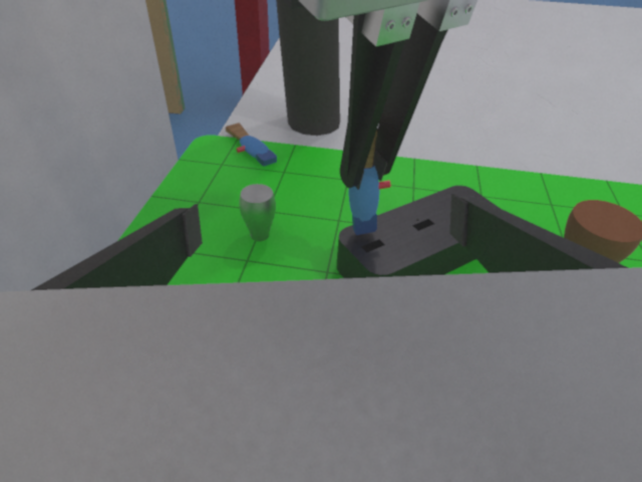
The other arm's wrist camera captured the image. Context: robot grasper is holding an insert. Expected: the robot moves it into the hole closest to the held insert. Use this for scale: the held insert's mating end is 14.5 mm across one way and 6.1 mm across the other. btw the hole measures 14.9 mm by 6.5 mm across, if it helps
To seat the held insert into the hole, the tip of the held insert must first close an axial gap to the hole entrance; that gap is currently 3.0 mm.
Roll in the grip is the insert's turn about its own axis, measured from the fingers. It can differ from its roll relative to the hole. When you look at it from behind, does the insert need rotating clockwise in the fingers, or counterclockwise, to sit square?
counterclockwise
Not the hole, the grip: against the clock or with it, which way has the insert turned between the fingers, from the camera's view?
with
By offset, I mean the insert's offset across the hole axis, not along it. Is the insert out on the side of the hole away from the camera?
Yes
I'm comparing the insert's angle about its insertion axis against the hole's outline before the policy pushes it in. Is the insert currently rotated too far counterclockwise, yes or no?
No.
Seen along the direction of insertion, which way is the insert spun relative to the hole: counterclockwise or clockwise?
It's spun clockwise.
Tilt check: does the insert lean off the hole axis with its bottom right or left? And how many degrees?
7 degrees right
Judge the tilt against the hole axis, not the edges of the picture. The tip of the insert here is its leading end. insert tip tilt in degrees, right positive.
7
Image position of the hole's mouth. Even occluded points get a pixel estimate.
(373, 245)
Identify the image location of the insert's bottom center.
(364, 231)
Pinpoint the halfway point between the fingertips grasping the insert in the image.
(363, 177)
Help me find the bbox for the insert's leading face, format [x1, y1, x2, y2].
[354, 227, 375, 235]
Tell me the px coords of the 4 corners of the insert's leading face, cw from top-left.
(354, 230), (372, 227), (375, 231), (356, 235)
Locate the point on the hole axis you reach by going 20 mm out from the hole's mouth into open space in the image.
(376, 221)
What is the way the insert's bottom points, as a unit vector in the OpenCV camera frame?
[0.07, 0.81, 0.59]
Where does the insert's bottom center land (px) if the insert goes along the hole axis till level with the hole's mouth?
(364, 234)
